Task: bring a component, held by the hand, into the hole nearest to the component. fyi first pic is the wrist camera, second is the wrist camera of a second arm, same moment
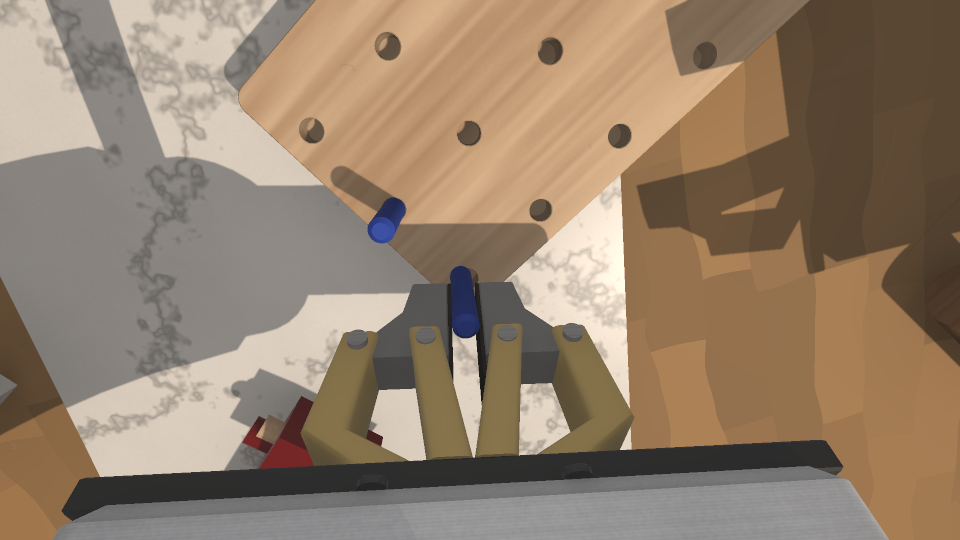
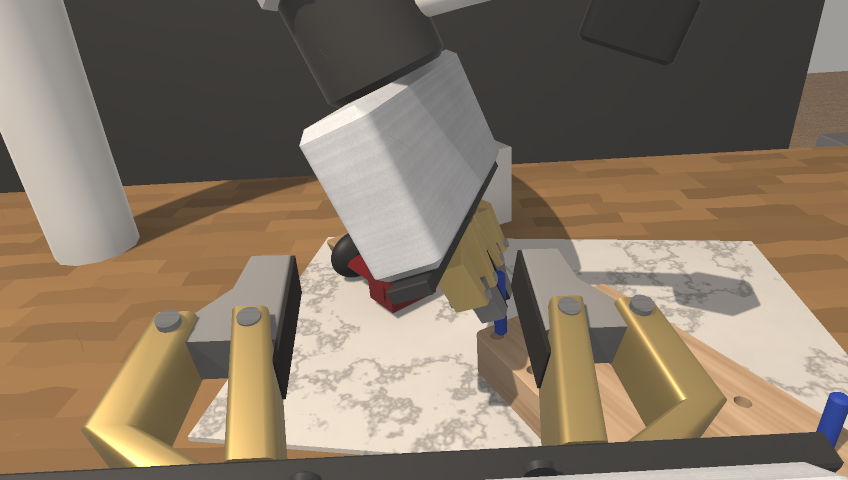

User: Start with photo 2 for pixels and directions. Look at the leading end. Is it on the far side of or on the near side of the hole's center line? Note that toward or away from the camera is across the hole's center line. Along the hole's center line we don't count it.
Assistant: far side

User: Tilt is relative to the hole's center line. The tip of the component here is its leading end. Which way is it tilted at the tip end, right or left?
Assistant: right
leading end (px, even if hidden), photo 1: [460, 274]
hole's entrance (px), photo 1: [467, 279]
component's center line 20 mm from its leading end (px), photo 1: [463, 301]
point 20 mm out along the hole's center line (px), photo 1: [470, 304]
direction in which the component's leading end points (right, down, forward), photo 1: [-0.08, -0.34, 0.94]
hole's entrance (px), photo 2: [497, 335]
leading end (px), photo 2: [501, 332]
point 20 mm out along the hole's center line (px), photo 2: [496, 302]
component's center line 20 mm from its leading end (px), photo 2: [499, 300]
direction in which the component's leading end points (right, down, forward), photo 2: [0.10, 0.89, 0.45]
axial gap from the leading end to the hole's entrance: 0.4 mm
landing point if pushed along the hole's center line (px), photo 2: [501, 333]
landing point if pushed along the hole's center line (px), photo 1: [460, 274]
